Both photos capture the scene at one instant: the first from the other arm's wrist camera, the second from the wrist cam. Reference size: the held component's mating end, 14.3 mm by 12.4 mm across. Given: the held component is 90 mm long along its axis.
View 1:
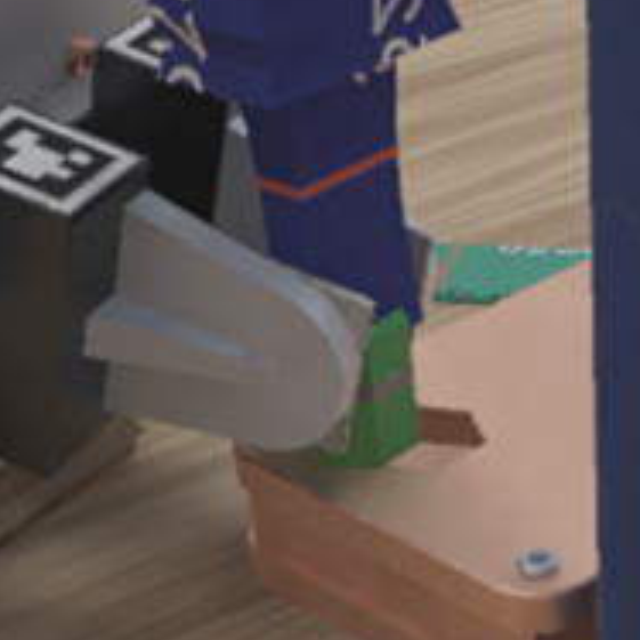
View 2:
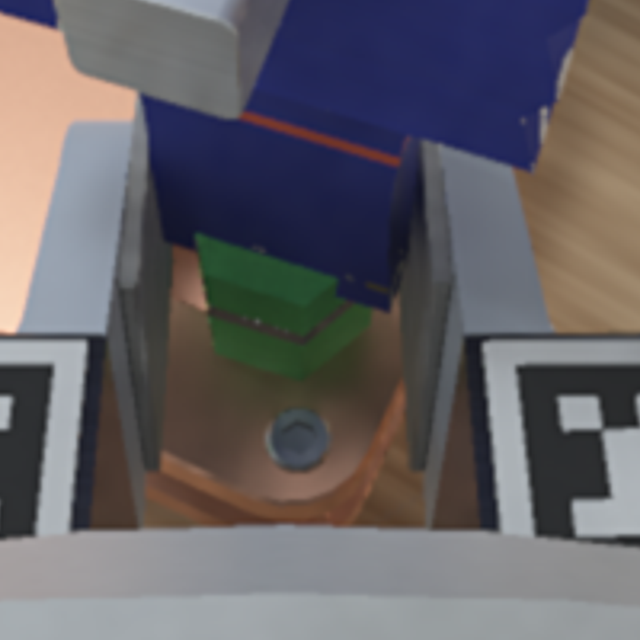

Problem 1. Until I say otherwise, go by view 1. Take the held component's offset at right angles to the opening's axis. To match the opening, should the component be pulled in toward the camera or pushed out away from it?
Pushed out

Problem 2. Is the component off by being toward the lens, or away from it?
Toward the lens, 1 mm.

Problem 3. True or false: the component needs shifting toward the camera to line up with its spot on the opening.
False

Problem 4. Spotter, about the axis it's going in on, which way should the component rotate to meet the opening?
Clockwise

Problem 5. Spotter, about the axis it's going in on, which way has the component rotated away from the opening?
Counterclockwise

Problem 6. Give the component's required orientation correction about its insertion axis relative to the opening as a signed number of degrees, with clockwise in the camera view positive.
6°

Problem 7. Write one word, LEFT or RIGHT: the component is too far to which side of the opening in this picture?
LEFT

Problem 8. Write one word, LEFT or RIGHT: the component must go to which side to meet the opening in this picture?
RIGHT

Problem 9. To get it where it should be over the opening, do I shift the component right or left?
right
